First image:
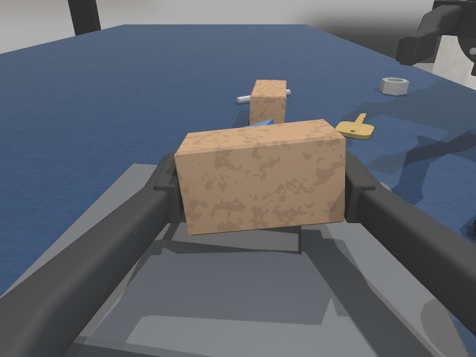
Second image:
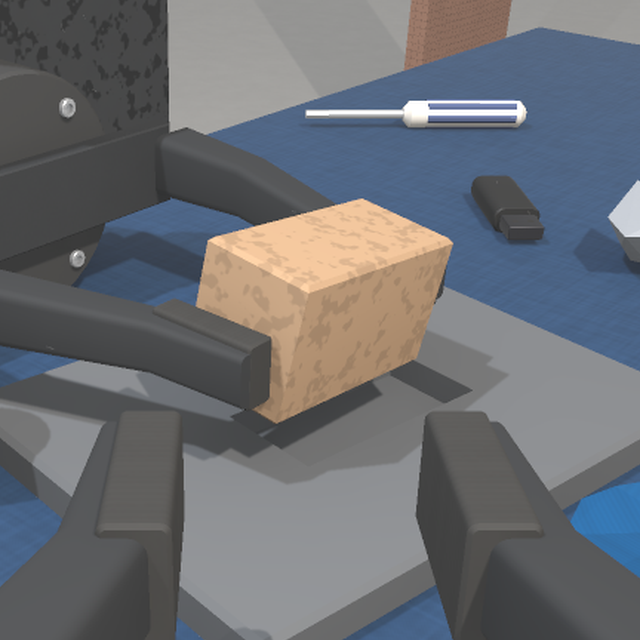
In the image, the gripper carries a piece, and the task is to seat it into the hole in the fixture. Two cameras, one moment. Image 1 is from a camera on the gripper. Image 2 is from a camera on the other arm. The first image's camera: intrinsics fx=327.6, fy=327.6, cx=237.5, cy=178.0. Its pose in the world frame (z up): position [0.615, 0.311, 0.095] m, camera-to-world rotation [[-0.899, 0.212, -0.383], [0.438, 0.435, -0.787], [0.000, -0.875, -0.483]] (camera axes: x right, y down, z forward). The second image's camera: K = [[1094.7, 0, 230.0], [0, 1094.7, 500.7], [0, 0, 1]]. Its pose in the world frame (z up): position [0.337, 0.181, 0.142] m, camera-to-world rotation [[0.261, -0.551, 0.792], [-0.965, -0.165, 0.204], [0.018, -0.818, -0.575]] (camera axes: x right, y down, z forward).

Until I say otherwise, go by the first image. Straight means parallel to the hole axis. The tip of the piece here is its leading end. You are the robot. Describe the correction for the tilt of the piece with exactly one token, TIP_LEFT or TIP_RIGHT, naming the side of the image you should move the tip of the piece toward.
TIP_LEFT

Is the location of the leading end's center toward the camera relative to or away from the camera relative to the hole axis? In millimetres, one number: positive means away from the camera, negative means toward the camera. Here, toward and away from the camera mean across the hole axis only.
-7

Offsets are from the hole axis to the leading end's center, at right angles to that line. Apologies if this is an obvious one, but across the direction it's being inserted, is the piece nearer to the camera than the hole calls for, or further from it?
nearer

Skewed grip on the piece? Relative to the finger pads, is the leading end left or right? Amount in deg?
Right, 6°

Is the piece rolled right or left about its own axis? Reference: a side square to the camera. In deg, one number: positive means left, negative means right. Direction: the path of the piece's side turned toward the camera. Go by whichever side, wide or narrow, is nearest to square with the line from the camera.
-1

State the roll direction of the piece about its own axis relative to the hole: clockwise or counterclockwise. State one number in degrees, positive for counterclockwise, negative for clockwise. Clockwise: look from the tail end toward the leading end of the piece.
9

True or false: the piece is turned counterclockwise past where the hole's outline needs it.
True

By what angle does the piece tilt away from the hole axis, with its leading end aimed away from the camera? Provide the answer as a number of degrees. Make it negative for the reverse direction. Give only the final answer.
-7
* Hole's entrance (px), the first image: [235, 225]
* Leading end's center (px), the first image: [263, 212]
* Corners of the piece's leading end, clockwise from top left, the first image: [200, 205], [324, 193], [340, 222], [192, 235]
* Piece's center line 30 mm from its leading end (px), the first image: [257, 138]
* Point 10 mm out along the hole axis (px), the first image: [235, 206]
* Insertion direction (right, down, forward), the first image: [0.00, 0.88, 0.48]
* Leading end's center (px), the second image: [305, 366]
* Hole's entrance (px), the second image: [354, 403]
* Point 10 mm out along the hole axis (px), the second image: [357, 366]
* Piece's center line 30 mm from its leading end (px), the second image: [336, 245]
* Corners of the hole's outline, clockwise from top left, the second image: [229, 416], [392, 349], [473, 390], [308, 466]
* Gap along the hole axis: 12 mm
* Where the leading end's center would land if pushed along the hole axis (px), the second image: [302, 409]
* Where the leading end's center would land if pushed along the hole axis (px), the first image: [262, 236]

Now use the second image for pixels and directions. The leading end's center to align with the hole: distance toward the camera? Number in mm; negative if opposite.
-5

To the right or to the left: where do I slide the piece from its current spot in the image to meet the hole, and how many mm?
To the right, 12 mm

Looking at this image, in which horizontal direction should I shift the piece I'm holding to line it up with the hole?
To the right.
